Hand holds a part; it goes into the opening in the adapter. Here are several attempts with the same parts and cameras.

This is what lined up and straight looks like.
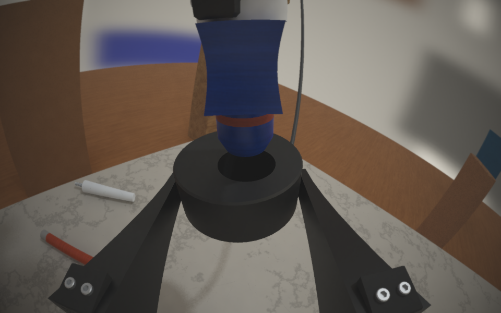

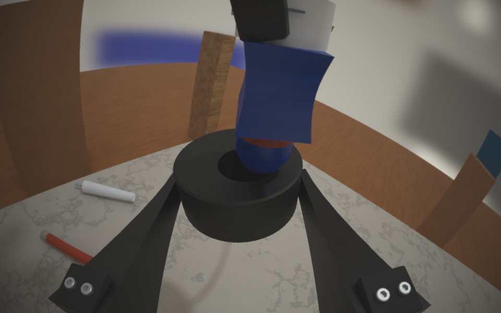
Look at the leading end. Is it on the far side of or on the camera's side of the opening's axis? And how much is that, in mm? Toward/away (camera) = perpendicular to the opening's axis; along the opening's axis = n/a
camera's side, 2.8 mm
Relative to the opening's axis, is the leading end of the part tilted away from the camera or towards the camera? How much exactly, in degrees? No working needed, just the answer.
away, 2 degrees
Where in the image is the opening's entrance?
(246, 162)

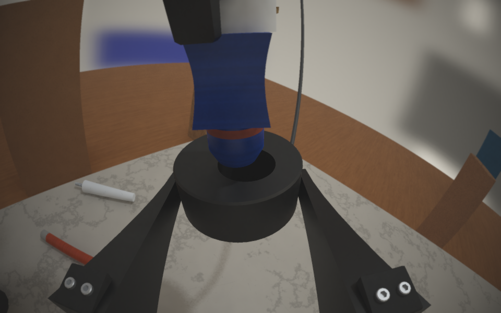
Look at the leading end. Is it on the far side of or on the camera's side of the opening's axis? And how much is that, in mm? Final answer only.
camera's side, 2.1 mm
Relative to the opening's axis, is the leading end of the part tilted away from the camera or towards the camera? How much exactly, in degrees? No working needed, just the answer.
0 degrees
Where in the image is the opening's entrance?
(246, 162)

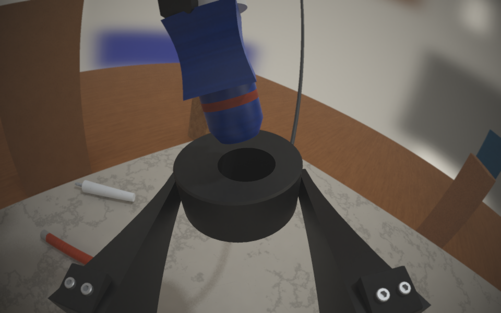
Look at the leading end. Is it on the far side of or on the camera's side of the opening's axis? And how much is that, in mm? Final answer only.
far side, 1.3 mm
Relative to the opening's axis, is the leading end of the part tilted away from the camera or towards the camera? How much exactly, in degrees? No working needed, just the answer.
towards, 9 degrees
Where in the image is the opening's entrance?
(246, 162)

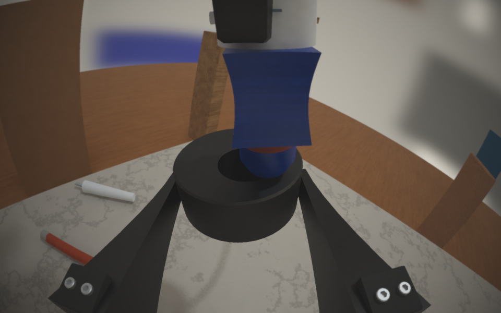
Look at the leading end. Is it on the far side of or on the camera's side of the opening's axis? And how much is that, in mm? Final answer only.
camera's side, 4.9 mm
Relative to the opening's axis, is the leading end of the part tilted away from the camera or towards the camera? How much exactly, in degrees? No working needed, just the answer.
away, 4 degrees
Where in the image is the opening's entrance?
(246, 162)

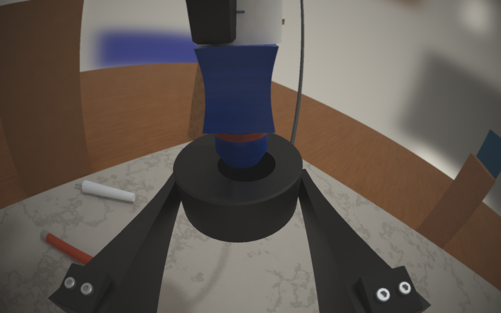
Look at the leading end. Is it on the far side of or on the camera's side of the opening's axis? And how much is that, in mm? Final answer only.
far side, 3.0 mm
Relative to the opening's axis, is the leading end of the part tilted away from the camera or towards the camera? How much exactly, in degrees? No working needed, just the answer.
0 degrees
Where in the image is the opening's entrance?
(246, 162)

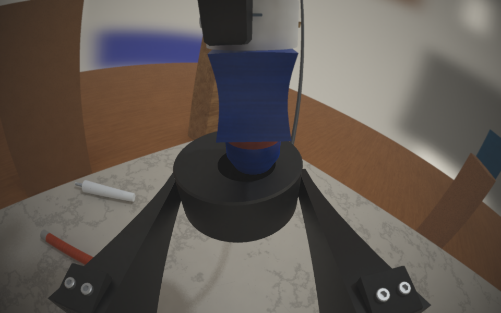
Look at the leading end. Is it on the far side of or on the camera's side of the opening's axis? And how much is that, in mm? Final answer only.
camera's side, 0.6 mm
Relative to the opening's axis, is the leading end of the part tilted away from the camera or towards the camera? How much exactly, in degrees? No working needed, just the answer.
away, 2 degrees
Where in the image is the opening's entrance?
(246, 162)

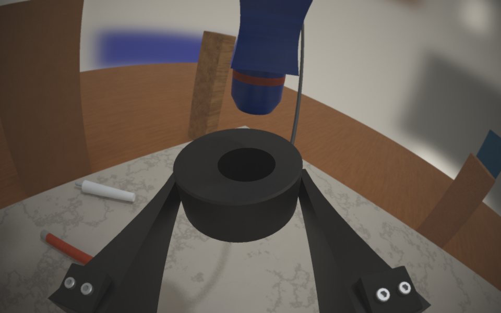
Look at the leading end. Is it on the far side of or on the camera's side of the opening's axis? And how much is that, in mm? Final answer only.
far side, 18.2 mm
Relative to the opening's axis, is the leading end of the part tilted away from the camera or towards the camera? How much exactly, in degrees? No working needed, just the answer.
away, 3 degrees
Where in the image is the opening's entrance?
(246, 162)
